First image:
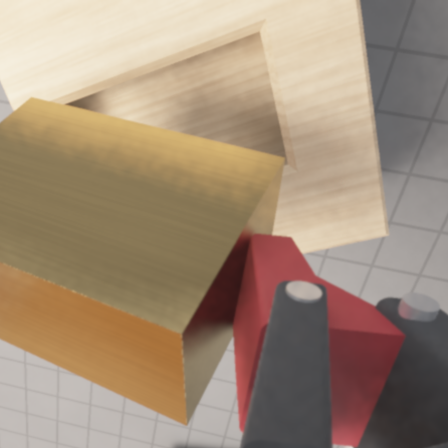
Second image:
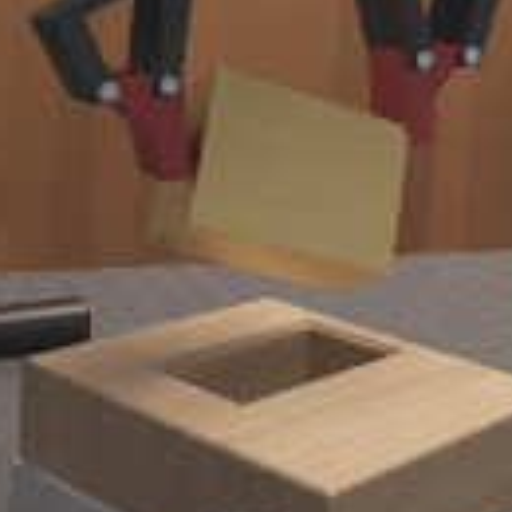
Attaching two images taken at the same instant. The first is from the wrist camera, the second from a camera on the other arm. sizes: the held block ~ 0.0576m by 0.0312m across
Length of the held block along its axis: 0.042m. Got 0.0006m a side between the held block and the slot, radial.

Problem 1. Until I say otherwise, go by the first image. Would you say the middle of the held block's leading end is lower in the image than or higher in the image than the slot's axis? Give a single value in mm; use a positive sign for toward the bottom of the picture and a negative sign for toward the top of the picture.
5.4
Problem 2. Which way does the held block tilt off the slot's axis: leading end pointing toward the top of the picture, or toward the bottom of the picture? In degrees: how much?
21° up
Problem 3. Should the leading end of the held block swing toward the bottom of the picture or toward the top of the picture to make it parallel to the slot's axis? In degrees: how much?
21° down
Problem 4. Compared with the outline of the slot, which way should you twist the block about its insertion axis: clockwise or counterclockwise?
Twist it counterclockwise.
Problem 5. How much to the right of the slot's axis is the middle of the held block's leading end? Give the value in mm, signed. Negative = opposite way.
2.2
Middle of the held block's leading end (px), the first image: (152, 186)
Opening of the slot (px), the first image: (163, 138)
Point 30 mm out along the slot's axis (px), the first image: (137, 167)
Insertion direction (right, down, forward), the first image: [0.19, -0.50, 0.84]
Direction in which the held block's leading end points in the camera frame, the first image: [0.47, -0.72, 0.51]
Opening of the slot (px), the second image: (279, 357)
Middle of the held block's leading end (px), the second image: (267, 259)
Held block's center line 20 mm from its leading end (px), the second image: (279, 188)
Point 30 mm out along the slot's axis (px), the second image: (285, 246)
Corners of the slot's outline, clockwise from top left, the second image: (153, 365), (310, 321), (396, 350), (241, 401)
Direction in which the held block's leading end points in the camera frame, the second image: [-0.13, 0.93, -0.34]
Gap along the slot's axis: 25.3 mm
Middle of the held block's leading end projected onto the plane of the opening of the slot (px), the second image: (263, 352)
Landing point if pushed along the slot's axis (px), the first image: (171, 159)
